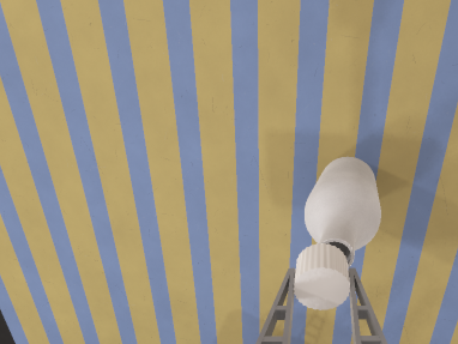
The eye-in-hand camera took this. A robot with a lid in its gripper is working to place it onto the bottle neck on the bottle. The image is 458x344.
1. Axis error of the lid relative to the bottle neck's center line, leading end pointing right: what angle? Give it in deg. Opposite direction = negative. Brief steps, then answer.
Leading end at [322, 264]
10 mm back along its center line: [321, 278]
If it were straight, that would be at [319, 275]
The difference has a component of 3.3 px right
At about 2.29 px/mm, that's 3.3 / 2.29 = 1.4 mm
Its rear end leans asin(1.4 / 10) = 8° that way, so its leading end points left
=> -8

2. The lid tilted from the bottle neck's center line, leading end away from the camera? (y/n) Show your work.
If it were straight, the lid would be seen about 31° from end-on
It's seen about 38° from end-on
Its rear end leans 38 - 31 = 7° away from the camera, so its leading end points towards the camera
=> No

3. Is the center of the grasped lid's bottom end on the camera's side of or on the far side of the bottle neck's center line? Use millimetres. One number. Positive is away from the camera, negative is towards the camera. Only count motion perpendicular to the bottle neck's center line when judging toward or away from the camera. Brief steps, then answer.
Leading end at [322, 264], bottle neck at [335, 255]
Gap along the axis ≈ 8.0 mm
Pushed straight on, it lands at [324, 255]
Its miss has a component of 2.5 px away from the camera
Scale that way ≈ 1.78 px/mm
Offset = 2.5 / 1.78 = 1.4 mm
=> 1.4

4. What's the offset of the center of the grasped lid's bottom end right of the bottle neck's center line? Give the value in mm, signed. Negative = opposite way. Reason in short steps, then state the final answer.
Leading end at [322, 264], bottle neck at [335, 255]
Gap along the axis ≈ 8.0 mm
Pushed straight on, it lands at [324, 255]
Its miss has a component of 11.1 px left
Scale that way ≈ 2.03 px/mm
Offset = 11.1 / 2.03 = 5.5 mm
=> -5.5

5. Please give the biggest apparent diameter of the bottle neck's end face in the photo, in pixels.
38 px

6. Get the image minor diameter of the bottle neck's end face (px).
33 px

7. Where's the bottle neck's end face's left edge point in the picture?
[316, 251]

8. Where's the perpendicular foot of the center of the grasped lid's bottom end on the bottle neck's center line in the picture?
[333, 264]
